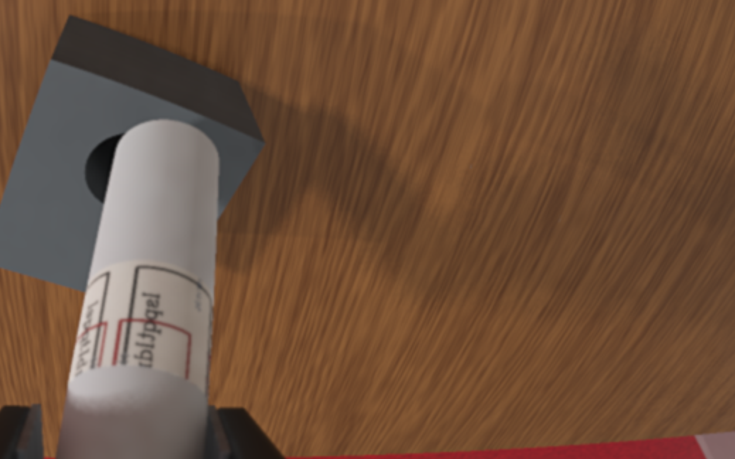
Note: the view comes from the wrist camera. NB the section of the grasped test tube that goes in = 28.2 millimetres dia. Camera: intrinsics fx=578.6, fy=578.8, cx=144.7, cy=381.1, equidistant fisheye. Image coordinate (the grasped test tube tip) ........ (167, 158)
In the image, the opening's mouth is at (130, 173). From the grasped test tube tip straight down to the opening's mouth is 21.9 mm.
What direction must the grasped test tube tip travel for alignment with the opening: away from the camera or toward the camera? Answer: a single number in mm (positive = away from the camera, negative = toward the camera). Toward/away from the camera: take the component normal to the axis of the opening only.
17
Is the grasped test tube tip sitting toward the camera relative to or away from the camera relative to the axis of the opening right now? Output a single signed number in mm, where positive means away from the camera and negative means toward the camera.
-17
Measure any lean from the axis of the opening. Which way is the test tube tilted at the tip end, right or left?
Right
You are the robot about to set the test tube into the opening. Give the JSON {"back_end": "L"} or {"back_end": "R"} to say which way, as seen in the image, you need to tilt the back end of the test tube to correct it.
{"back_end": "R"}
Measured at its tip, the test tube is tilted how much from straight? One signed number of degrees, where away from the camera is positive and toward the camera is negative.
-11.9°
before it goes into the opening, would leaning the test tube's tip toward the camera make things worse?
yes
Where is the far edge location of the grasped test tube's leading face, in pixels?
(168, 191)
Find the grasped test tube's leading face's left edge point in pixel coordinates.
(121, 156)
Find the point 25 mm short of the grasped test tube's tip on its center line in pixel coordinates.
(159, 222)
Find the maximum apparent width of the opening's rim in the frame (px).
92
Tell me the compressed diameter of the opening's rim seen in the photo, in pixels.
78
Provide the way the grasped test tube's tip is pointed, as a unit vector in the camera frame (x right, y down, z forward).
[0.10, -0.88, 0.47]
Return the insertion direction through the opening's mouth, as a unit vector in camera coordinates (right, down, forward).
[-0.02, -0.76, 0.64]
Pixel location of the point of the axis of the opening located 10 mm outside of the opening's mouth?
(130, 189)
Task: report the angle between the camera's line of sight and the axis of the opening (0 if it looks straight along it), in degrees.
29.3
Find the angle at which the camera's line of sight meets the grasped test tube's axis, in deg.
40.0
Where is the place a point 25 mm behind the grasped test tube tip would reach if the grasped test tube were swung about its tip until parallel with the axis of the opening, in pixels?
(172, 206)
